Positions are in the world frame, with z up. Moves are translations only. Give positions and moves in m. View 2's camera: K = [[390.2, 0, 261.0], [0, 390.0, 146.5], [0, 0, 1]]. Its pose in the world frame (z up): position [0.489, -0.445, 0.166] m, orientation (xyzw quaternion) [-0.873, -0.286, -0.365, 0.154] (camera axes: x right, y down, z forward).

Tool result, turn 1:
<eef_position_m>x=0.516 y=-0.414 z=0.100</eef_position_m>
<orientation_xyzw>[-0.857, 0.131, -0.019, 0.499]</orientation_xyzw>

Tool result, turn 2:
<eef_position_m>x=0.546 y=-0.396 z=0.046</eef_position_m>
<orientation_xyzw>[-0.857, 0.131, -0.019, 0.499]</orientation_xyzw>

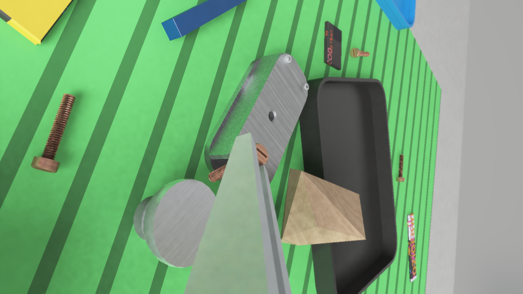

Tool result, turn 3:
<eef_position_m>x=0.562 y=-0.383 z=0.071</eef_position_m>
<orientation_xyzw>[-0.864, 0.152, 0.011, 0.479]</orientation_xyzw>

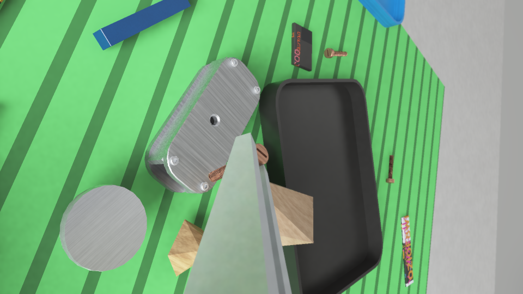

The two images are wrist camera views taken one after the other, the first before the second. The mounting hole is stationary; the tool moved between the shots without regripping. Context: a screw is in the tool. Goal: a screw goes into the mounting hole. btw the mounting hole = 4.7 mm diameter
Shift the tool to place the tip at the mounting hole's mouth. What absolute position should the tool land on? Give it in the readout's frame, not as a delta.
x=0.569 y=-0.344 z=0.039
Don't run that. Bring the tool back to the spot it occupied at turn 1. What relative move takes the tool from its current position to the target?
x=-0.046 y=-0.031 z=0.029
